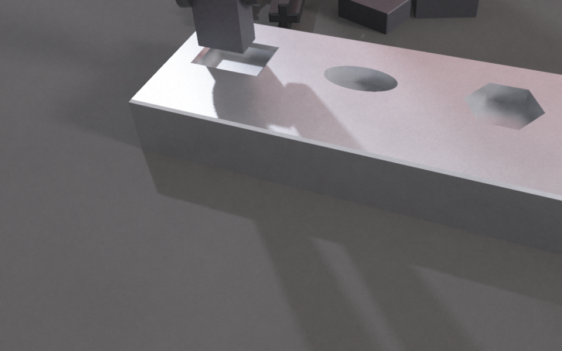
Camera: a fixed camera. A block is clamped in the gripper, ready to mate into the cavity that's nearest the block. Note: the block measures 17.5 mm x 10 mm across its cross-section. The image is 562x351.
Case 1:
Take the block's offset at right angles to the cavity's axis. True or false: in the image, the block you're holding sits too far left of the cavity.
True
